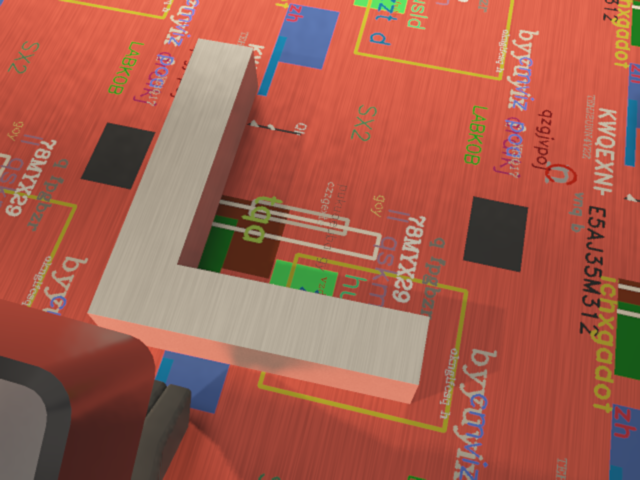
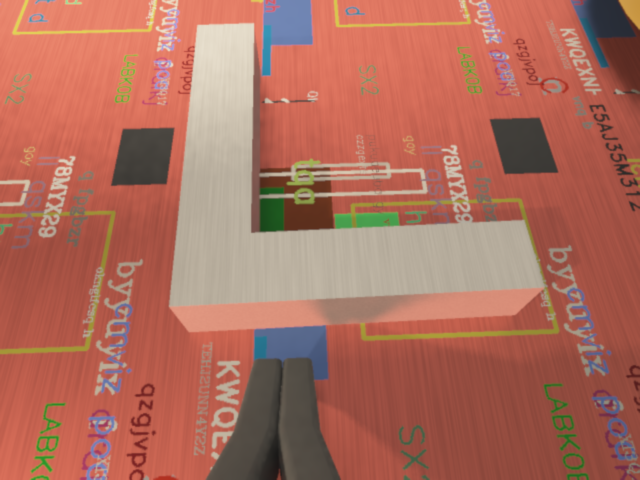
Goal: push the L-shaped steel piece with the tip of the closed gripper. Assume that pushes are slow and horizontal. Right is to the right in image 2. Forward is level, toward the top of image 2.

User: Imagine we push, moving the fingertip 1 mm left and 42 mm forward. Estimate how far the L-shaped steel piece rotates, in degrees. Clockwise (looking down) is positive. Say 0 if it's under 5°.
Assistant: 0

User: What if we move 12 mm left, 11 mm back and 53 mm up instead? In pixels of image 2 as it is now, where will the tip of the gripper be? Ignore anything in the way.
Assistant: [207, 380]
